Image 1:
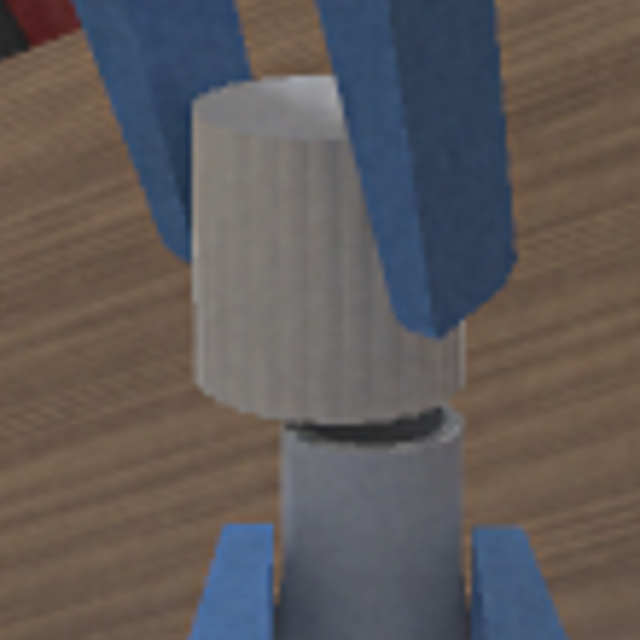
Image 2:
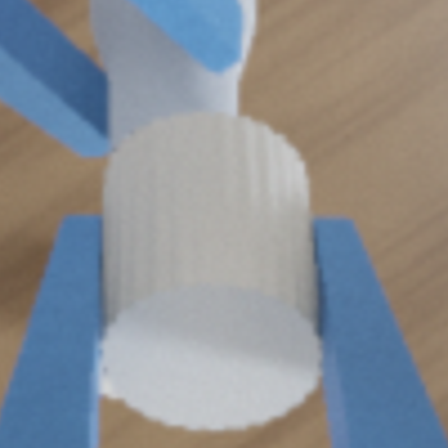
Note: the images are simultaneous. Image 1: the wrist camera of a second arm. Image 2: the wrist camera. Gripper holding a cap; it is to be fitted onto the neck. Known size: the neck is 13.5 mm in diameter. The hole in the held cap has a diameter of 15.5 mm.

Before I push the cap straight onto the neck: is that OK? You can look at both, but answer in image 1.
No. Move the cap 3.1 mm right and 1.1 mm toward the camera. Then slide it straight on.
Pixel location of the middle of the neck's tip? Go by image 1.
[371, 416]
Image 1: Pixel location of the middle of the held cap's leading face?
[329, 374]
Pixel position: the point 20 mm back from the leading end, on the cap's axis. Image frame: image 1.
[327, 114]
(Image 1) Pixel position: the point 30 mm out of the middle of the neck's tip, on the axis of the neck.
[369, 21]
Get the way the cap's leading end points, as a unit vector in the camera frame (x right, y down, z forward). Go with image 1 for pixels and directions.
[0.01, 0.99, 0.12]
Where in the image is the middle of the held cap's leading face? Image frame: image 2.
[205, 184]
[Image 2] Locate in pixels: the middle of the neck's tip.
[174, 172]
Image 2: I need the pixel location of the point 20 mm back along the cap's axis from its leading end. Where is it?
[211, 353]
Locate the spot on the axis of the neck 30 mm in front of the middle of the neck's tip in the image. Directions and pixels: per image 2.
[179, 431]
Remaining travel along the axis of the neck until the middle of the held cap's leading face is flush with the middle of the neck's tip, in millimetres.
2.8 mm
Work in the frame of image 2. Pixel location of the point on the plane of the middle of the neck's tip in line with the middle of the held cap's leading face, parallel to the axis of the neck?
[204, 163]
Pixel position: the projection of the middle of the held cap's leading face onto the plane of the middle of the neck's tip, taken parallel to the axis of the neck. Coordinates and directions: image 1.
[329, 410]
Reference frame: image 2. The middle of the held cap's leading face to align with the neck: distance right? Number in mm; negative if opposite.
-3.0
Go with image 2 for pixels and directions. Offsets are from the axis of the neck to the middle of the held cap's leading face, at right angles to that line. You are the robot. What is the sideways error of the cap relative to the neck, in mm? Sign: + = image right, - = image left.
+3.0 mm
